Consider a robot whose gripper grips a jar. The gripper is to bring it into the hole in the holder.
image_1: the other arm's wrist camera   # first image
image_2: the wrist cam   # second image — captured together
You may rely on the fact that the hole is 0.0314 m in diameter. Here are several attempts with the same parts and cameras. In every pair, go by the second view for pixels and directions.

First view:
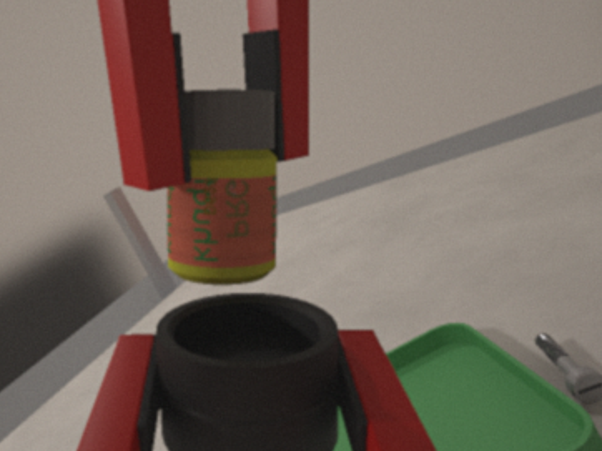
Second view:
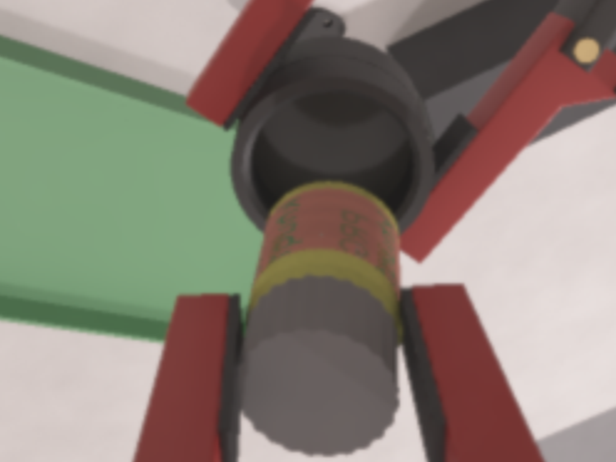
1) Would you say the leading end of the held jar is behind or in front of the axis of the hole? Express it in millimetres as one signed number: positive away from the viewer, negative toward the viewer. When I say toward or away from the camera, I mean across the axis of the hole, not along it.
8
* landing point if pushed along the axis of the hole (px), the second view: (331, 207)
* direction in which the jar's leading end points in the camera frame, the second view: [0.14, -0.38, 0.91]

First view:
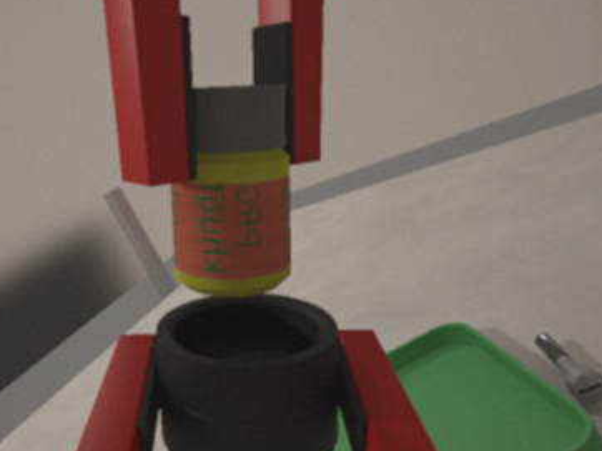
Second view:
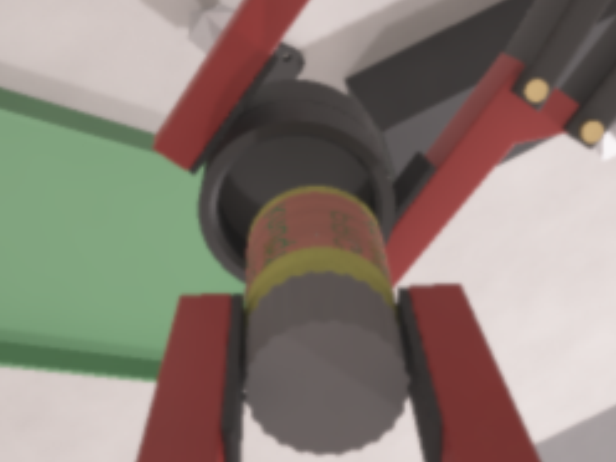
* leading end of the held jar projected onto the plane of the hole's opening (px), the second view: (312, 211)
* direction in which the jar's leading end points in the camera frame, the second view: [0.02, -0.33, 0.94]

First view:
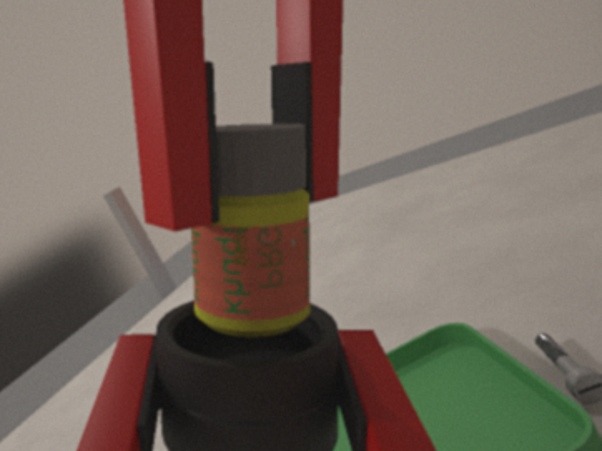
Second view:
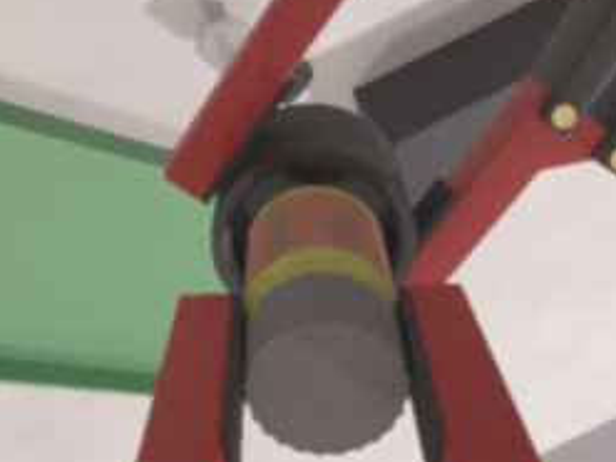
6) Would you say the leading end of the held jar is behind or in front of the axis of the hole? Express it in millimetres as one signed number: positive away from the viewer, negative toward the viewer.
-2
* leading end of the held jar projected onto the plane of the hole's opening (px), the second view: (314, 232)
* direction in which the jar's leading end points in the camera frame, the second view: [0.02, -0.33, 0.94]
